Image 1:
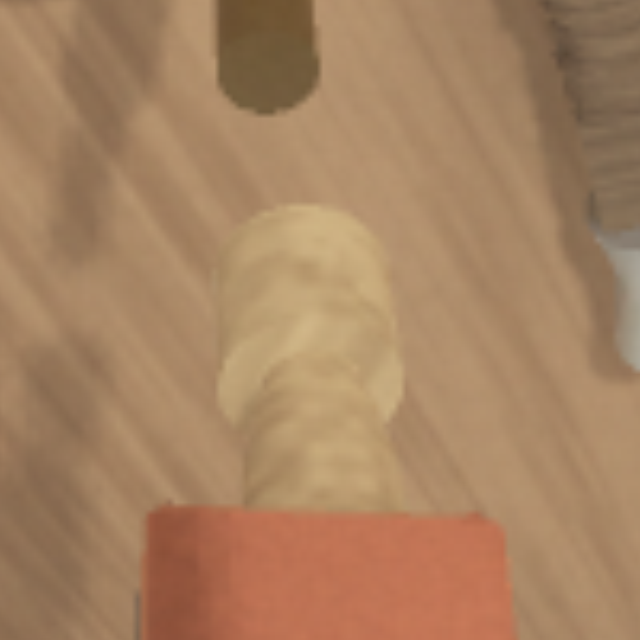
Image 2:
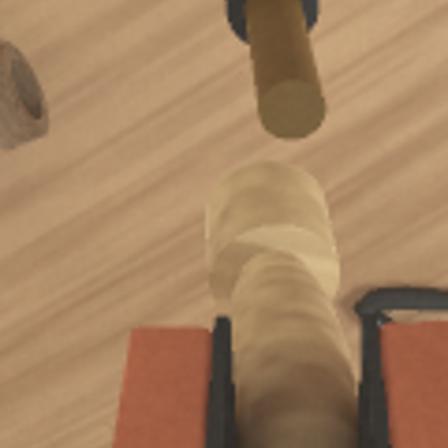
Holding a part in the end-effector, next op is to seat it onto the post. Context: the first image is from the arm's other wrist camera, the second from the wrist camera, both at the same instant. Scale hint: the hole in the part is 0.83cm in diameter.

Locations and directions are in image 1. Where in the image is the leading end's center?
[299, 271]
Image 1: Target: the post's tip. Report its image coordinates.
[268, 72]
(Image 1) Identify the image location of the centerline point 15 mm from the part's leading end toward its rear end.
[315, 423]
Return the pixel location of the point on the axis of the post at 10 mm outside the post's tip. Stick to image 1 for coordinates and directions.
[273, 154]
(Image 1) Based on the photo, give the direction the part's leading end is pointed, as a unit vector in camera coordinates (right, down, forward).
[-0.03, -0.69, 0.73]
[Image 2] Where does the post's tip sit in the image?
[292, 110]
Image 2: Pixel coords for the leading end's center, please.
[265, 210]
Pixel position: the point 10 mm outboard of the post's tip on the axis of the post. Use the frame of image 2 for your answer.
[300, 154]
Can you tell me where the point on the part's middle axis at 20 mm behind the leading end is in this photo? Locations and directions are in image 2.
[283, 335]
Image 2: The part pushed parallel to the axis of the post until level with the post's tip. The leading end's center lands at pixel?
[254, 127]
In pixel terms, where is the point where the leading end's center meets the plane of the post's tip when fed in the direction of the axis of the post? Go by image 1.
[288, 121]
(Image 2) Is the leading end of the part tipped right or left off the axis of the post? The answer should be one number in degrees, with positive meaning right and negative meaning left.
0
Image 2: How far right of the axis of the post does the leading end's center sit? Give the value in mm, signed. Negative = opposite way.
-4.5
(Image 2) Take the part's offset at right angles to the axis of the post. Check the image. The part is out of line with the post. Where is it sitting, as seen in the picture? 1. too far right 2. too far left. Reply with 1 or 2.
2
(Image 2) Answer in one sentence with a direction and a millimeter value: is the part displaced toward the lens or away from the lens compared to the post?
It is displaced 1.4 mm away from the lens.
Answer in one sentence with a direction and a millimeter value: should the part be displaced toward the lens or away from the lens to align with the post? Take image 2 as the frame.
It should be displaced 1.4 mm toward the lens.
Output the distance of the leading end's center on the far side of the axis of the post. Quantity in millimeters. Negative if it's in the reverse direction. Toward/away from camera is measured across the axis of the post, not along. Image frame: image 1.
4.6
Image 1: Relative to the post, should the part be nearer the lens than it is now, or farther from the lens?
Nearer
